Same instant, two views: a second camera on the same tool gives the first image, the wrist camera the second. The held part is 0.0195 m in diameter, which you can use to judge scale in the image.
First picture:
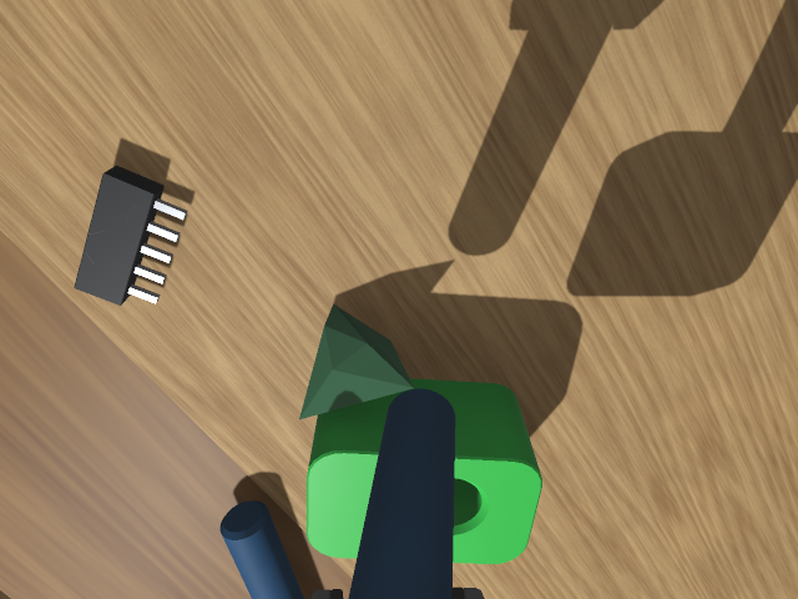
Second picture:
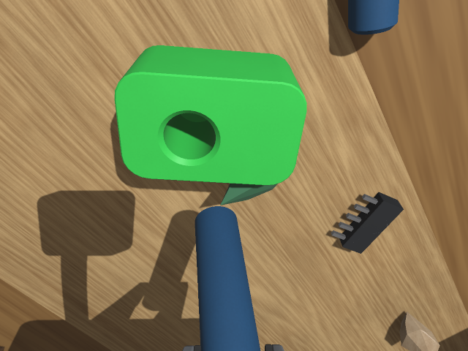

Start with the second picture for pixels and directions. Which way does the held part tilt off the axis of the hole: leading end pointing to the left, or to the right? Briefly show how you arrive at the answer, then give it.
Leading end at (215, 218)
50 mm back along its center line: (227, 320)
If it were straight, that would be at (211, 314)
The difference has a component of 17.2 px to the right
At about 2.86 px/mm, that's 17.2 / 2.86 = 6.0 mm
Its rear end leans asin(6.0 / 50) = 7° that way, so its leading end points to the left
Answer: left

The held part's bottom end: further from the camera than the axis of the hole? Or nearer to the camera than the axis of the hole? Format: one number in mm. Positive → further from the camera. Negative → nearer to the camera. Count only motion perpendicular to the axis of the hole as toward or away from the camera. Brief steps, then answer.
The second picture: leading end at (215, 218), hole at (189, 139)
The first picture: leading end at (421, 414), hole at (449, 507)
Let g be the gap along the axis, d the offset away from the second picture's camera, and s the offset to the right in the second picture
s ≈ 15.0 mm
In the second picture it looks 33.2 mm out along the axis: 0.48 g + 0.87 d - 0.1 s = 33.2
In the first picture it looks -25.6 mm out along the axis: 0.73 g - 0.66 d - 0.17 s = -25.6
Solving: g = 3.0 mm, d = 38.2 mm
Answer: 38.2

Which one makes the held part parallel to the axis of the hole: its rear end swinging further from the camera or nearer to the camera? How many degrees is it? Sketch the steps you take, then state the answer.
Leading end at (215, 218)
50 mm back along its center line: (227, 320)
If it were straight, that would be at (211, 314)
The difference has a component of 5.7 px further from the camera
At about 1.74 px/mm, that's 5.7 / 1.74 = 3.3 mm
Its rear end leans asin(3.3 / 50) = 4° that way, so its leading end points nearer to the camera
Answer: nearer, 4°
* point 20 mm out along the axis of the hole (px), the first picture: (455, 560)
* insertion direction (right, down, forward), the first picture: [-0.01, -0.46, 0.89]
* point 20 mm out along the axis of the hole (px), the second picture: (183, 165)
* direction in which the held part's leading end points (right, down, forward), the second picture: [-0.12, -0.62, 0.78]
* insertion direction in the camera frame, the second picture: [-0.01, -0.56, 0.83]
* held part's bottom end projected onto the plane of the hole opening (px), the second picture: (215, 214)
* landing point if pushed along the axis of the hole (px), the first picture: (421, 408)

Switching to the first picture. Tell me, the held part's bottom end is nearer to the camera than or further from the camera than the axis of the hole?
nearer

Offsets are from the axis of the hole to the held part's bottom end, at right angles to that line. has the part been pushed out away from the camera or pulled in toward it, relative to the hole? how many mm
pulled in toward the camera, 40.6 mm

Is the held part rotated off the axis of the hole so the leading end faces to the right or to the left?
right
